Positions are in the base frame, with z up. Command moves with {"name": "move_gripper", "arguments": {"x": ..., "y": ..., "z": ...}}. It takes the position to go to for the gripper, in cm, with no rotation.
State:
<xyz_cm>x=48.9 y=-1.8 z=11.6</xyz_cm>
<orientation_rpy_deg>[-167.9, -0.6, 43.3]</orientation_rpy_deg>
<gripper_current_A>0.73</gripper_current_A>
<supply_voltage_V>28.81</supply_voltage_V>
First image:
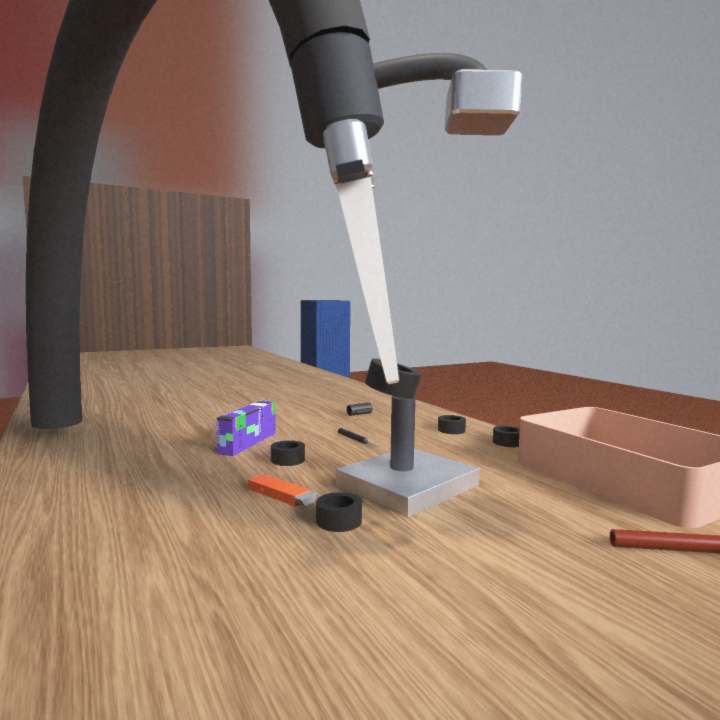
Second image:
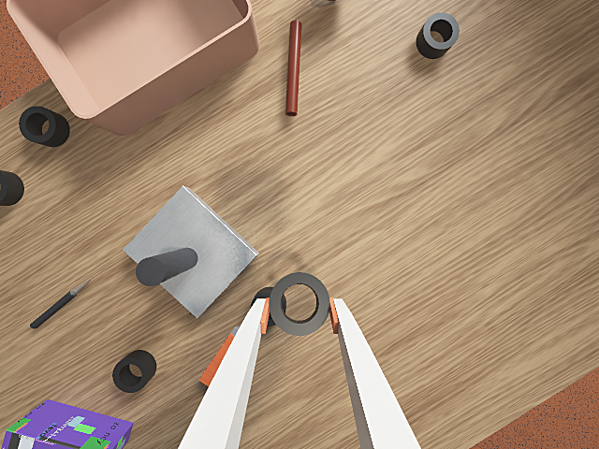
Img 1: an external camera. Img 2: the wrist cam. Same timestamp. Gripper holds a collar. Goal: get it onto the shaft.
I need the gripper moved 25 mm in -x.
{"name": "move_gripper", "arguments": {"x": 46.4, "y": -1.8, "z": 11.6}}
